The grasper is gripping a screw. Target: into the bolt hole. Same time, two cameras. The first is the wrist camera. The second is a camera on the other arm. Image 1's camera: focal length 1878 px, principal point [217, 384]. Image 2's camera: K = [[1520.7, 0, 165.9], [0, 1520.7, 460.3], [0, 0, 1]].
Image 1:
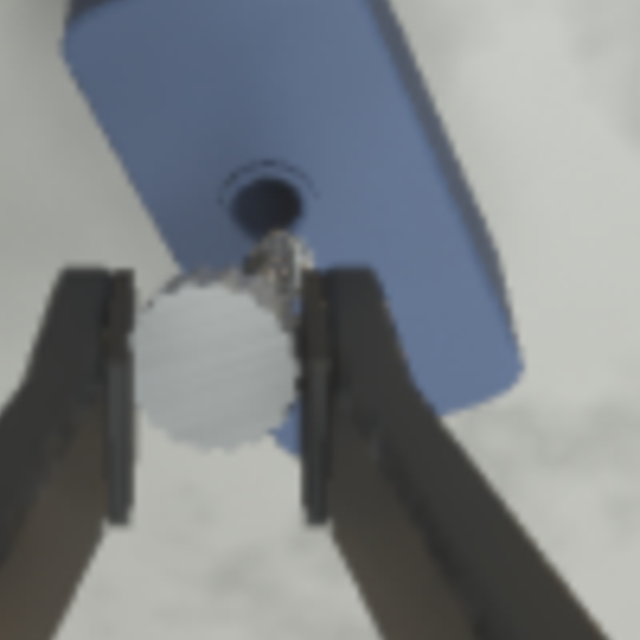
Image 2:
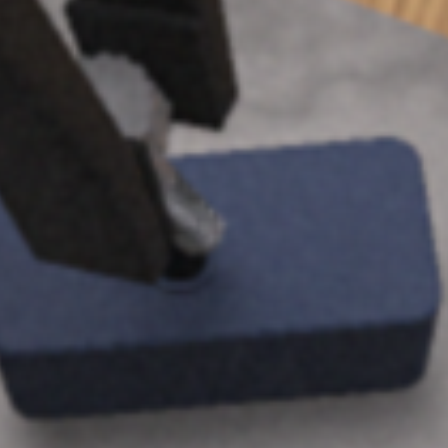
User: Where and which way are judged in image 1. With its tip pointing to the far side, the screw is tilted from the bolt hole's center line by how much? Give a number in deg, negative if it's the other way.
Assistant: 17
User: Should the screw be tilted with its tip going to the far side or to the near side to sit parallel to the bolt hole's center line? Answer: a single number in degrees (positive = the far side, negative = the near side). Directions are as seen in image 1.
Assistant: -17
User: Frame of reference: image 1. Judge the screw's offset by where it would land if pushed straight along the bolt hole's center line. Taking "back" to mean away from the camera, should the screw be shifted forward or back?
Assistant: forward
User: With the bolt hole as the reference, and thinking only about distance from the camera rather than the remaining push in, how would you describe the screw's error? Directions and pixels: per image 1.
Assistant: Further from the camera than the target
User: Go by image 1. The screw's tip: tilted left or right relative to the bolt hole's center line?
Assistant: Right
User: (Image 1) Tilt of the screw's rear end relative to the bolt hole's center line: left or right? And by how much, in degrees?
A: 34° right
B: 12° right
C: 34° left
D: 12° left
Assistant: D
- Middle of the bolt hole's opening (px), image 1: [267, 209]
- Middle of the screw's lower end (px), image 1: [282, 261]
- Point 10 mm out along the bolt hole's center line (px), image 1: [269, 252]
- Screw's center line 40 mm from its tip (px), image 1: [211, 366]
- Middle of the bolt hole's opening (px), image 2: [179, 257]
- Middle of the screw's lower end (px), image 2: [201, 233]
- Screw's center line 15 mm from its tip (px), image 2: [164, 194]
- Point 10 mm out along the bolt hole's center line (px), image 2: [176, 225]
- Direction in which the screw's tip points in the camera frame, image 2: [0.40, 0.27, 0.88]
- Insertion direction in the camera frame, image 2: [0.06, 0.40, 0.92]
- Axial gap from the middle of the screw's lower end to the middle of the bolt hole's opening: 6.5 mm
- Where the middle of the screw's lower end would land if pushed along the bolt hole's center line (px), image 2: [203, 254]
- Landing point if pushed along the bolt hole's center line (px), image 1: [281, 233]
